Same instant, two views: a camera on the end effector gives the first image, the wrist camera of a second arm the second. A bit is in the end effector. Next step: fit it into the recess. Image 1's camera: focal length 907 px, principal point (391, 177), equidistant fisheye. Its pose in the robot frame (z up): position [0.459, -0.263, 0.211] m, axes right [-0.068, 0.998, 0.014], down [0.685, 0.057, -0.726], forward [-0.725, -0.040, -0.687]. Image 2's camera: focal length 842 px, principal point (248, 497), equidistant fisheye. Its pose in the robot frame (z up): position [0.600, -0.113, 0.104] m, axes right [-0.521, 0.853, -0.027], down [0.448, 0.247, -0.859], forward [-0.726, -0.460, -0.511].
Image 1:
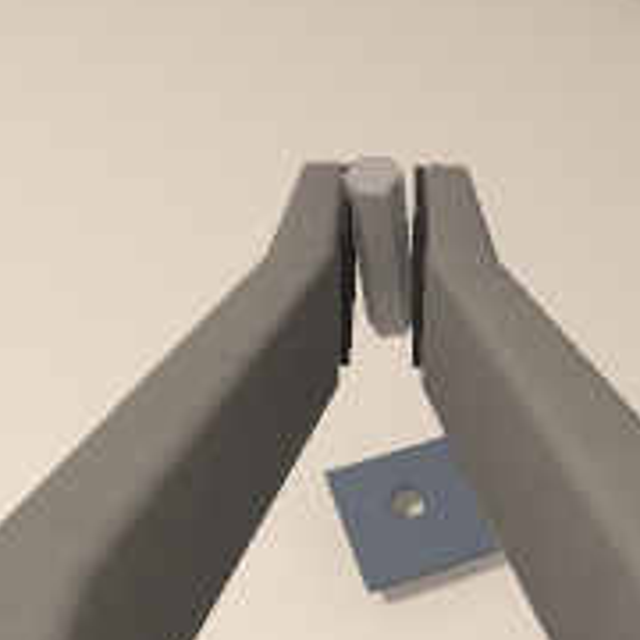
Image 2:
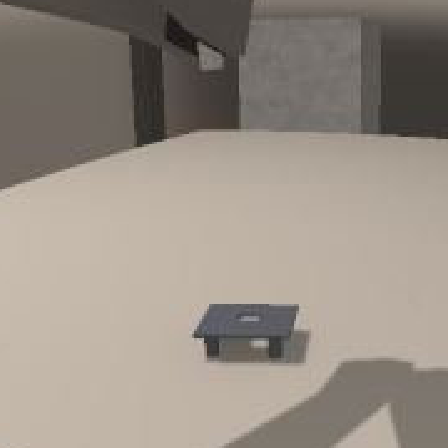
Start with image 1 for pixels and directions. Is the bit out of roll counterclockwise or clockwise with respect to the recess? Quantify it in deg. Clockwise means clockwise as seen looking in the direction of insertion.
Unclear from this view: somewhere between 45 degrees clockwise and 16 degrees clockwise. I'd look again from closer, or from another side.
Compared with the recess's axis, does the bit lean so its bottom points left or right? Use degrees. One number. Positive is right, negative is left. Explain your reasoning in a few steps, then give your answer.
Bottom at (392, 320)
30 mm back along its center line: (374, 189)
If it were straight, that would be at (396, 184)
The difference has a component of 21.2 px left
At about 7.45 px/mm, that's 21.2 / 7.45 = 2.8 mm
Its rear end leans asin(2.8 / 30) = 5° that way, so its bottom points right
=> 5
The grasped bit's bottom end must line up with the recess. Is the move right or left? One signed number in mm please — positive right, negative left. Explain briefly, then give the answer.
Bottom at (392, 320), recess at (408, 500)
Gap along the axis ≈ 86.8 mm
Pushed straight in, it lands at (387, 540)
Its miss has a component of 19.1 px left
Scale that way ≈ 4.18 px/mm
Offset = 19.1 / 4.18 = 4.6 mm
=> 4.6
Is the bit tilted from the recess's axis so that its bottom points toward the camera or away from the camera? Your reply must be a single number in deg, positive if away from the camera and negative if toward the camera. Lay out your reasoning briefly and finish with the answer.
If it were straight, the bit would be seen about 38° from end-on
It's seen about 36° from end-on
Its rear end leans 38 - 36 = 2° toward the camera, so its bottom points away from the camera
=> 2
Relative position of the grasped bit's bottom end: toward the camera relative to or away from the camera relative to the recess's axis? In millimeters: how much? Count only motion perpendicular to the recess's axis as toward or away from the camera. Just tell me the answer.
11.0 mm toward
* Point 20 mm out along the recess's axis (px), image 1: (410, 462)
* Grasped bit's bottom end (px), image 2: (212, 69)
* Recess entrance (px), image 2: (250, 316)
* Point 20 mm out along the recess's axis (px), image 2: (248, 261)
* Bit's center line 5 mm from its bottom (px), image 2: (210, 54)
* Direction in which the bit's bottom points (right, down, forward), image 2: [0.13, 0.86, 0.49]
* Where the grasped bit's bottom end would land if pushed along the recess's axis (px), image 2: (222, 323)
